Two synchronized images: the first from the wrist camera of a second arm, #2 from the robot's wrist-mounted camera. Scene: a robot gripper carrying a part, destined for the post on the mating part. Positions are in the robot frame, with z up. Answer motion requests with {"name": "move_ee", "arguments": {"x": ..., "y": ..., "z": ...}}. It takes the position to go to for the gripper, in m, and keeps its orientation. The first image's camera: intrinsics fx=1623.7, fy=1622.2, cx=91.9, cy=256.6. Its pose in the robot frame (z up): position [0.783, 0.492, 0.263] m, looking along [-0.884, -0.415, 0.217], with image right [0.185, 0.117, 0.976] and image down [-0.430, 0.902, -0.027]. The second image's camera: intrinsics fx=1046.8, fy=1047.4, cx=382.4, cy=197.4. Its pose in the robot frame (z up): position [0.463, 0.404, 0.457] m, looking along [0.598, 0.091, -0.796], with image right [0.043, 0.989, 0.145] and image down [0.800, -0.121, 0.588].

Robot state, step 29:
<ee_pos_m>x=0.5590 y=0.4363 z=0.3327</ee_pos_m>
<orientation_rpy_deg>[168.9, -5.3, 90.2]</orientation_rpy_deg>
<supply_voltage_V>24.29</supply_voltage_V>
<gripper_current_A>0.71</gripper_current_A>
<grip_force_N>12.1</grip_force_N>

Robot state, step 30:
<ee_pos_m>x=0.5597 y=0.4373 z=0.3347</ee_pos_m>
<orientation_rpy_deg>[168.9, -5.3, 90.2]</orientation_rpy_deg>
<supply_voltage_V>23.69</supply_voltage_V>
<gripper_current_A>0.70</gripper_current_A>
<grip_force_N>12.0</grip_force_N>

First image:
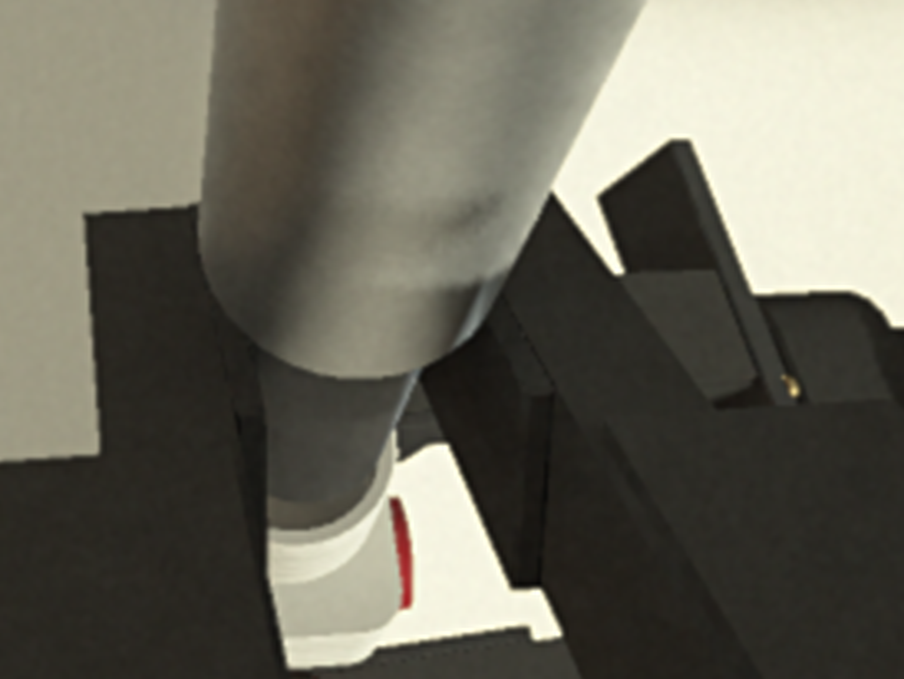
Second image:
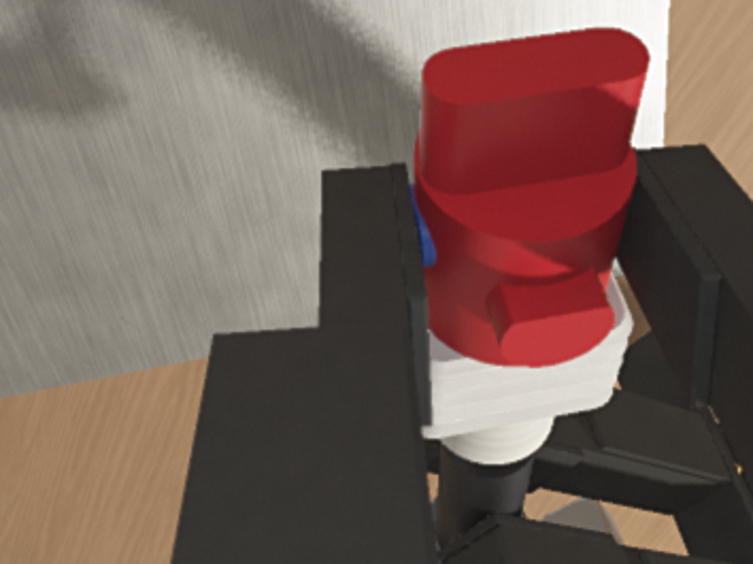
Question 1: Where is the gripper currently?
x=0.5597 y=0.4373 z=0.3347
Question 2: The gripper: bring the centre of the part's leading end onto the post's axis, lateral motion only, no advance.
{"name": "move_ee", "arguments": {"x": 0.5597, "y": 0.4379, "z": 0.3347}}
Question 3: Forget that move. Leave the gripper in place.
{"name": "move_ee", "arguments": {"x": 0.5597, "y": 0.4373, "z": 0.3347}}
